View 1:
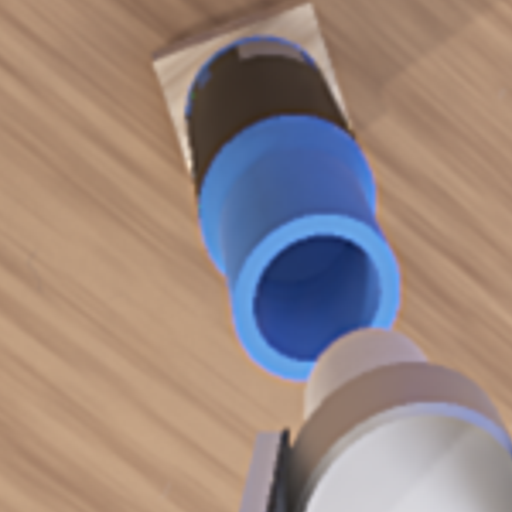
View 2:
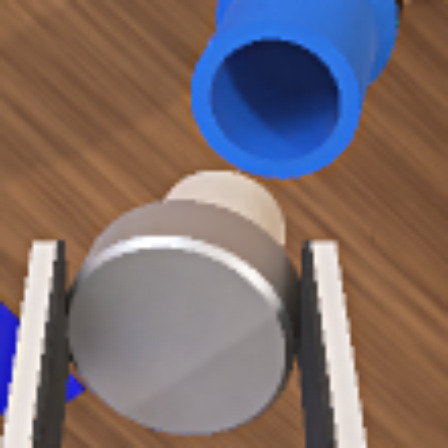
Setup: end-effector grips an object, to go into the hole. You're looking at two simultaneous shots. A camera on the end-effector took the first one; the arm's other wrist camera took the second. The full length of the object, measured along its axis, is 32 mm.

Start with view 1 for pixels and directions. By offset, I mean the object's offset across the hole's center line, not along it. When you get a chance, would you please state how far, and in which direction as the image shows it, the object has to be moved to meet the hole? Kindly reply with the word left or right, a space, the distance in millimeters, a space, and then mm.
left 3 mm
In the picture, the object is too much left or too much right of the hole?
Too much right
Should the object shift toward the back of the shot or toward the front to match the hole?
Toward the back
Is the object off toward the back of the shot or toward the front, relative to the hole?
Toward the front
